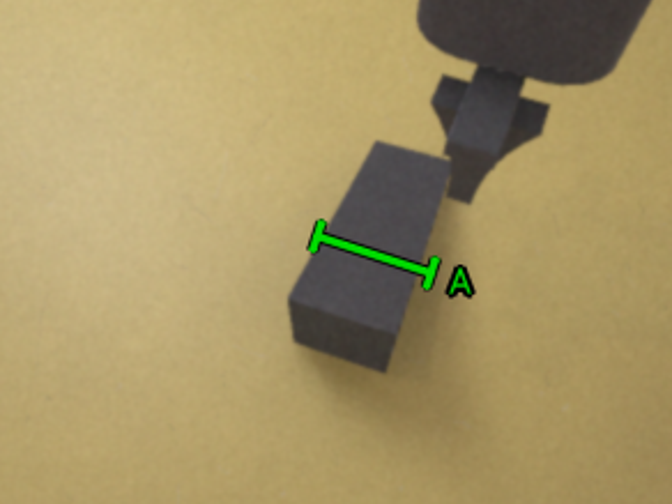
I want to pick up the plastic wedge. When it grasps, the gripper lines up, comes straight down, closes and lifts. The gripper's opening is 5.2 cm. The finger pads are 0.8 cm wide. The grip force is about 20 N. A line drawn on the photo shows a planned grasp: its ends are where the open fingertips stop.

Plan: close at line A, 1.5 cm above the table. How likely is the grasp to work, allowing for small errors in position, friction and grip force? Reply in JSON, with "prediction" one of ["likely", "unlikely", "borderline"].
{"prediction": "likely"}
